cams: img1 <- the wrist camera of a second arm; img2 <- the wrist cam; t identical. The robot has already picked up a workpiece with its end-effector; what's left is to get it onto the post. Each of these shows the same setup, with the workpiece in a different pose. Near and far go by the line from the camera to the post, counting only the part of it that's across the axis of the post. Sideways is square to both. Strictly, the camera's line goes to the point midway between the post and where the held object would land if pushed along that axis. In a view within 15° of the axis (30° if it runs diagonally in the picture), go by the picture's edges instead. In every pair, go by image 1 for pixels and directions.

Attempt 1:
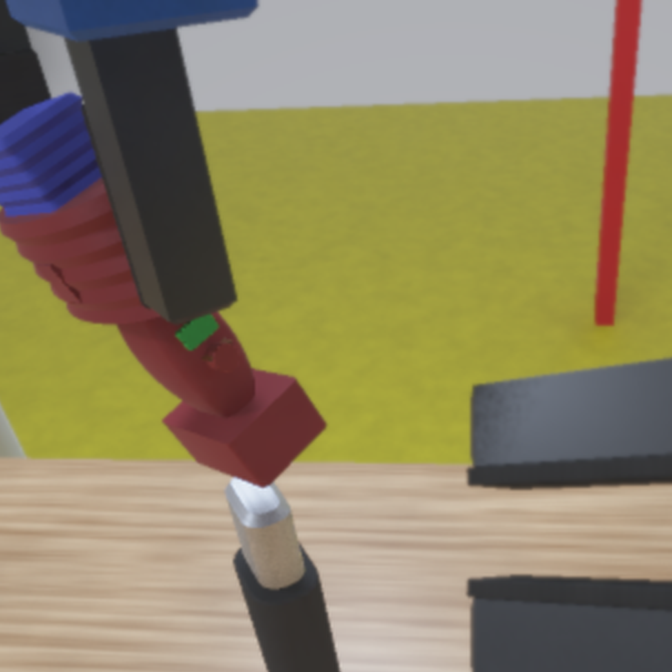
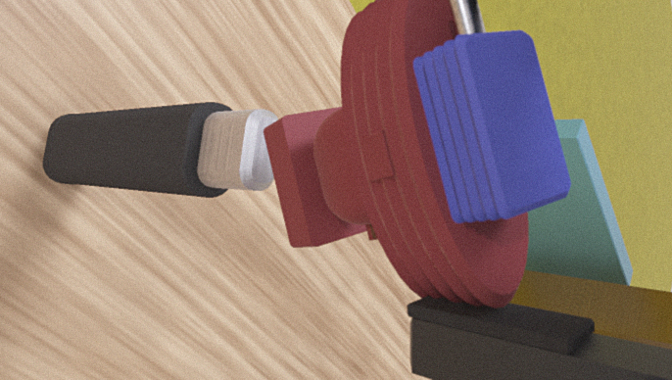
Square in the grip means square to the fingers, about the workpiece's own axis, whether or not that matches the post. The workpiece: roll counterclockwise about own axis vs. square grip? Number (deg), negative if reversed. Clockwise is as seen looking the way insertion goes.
10.1
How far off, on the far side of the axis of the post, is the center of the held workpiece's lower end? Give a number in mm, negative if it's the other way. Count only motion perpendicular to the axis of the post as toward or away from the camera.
-5.9
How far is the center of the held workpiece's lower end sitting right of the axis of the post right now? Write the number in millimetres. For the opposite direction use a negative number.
3.6
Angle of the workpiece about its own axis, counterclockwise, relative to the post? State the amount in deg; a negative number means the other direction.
18.0
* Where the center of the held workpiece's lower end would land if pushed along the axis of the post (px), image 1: [275, 503]
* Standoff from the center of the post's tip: 15.3 mm

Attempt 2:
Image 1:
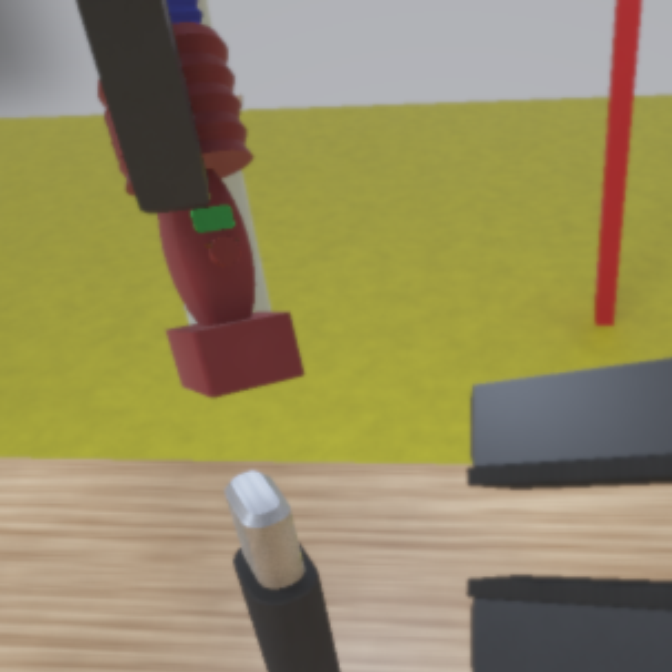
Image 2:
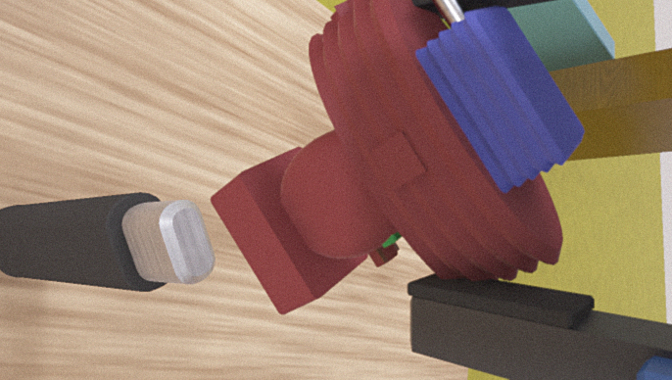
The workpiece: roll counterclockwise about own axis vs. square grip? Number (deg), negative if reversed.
18.6
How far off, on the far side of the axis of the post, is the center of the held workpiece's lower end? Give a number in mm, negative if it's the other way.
0.2
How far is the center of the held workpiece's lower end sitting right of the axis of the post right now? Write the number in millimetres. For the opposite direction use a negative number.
2.9
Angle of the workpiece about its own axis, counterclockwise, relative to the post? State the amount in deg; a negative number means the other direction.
1.8
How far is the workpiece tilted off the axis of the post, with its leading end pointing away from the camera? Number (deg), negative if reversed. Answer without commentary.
-20.6
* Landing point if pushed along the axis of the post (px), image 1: [268, 488]
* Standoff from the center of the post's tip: 26.7 mm

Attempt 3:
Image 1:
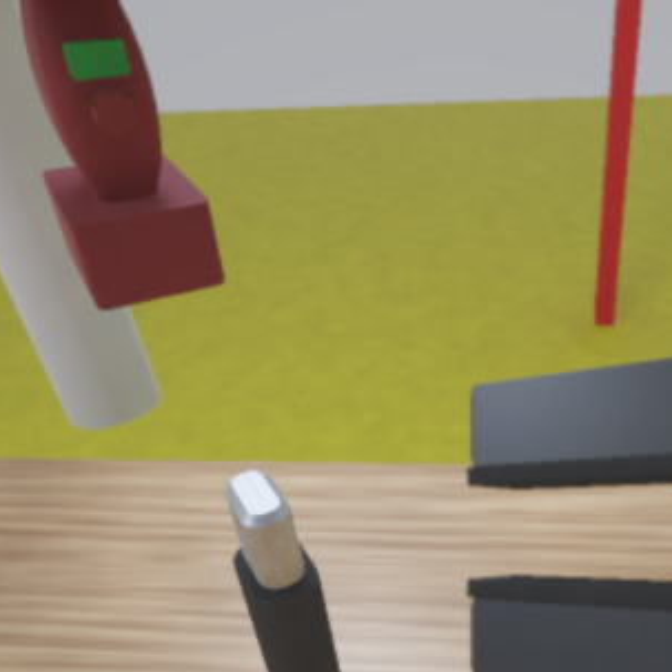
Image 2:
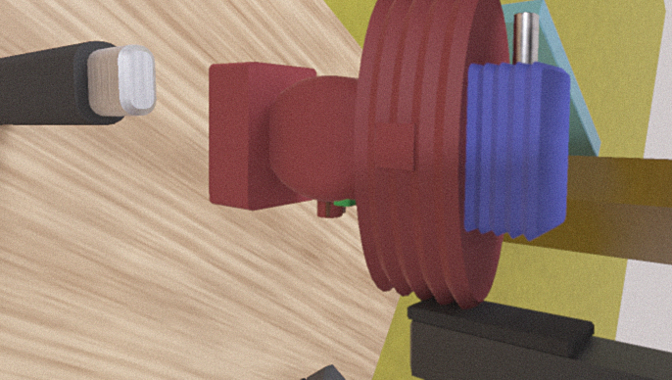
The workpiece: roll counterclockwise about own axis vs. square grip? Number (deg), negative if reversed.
2.2
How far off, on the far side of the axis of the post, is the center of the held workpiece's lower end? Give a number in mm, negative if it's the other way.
-15.8
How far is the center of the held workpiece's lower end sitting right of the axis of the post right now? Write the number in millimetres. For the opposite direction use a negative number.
-7.7
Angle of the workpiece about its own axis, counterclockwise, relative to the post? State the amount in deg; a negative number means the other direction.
-0.8
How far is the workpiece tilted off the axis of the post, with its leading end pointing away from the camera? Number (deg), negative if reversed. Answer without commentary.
1.3
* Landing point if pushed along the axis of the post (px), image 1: [231, 545]
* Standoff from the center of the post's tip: 58.0 mm

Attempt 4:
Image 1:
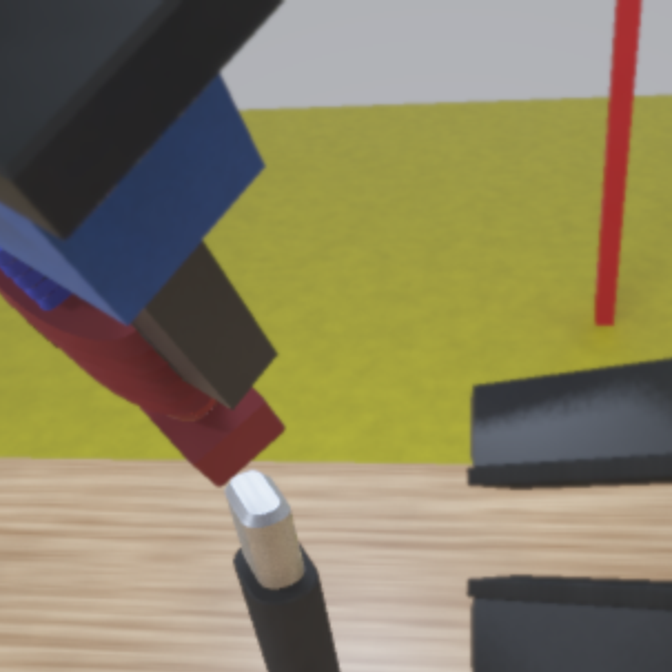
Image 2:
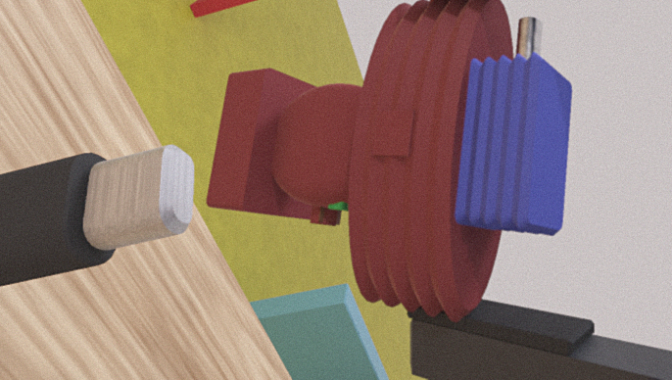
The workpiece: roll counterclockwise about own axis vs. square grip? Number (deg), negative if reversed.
-11.7
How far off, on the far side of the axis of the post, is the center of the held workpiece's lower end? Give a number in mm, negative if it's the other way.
3.3
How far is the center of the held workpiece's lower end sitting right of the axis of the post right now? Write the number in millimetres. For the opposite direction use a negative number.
-3.9
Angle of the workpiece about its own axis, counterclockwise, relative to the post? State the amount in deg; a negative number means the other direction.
10.1
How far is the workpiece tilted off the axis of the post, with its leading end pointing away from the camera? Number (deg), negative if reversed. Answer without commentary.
26.4
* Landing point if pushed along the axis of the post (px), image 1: [235, 488]
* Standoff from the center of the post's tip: 18.3 mm
